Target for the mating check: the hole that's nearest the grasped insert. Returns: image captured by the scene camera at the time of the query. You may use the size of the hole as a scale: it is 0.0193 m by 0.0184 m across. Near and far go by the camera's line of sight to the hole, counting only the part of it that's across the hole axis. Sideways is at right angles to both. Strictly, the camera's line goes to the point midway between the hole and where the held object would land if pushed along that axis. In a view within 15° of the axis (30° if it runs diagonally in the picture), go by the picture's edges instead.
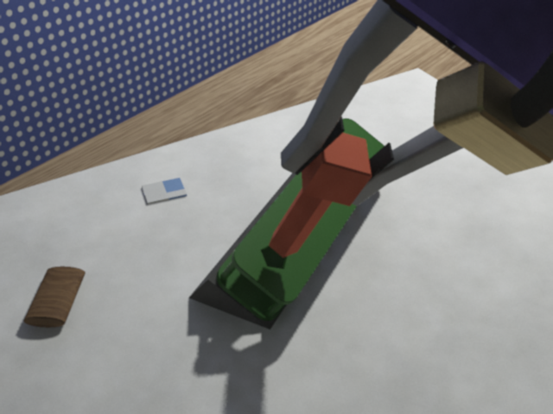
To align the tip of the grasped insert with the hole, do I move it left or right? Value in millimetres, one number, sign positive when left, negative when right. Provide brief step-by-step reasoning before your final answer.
Tip at (282, 244), hole at (274, 256)
Gap along the axis ≈ 13.7 mm
Pushed straight in, it lands at (273, 255)
Its miss has a component of 1.9 px left
Scale that way ≈ 1.58 px/mm
Offset = 1.9 / 1.58 = 1.2 mm
=> -1.2

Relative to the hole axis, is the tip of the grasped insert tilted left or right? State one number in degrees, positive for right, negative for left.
6
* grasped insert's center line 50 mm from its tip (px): (316, 193)
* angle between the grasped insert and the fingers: 15°
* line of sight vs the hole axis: 40°
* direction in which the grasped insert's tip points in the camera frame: [-0.37, 0.61, 0.70]
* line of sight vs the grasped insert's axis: 43°
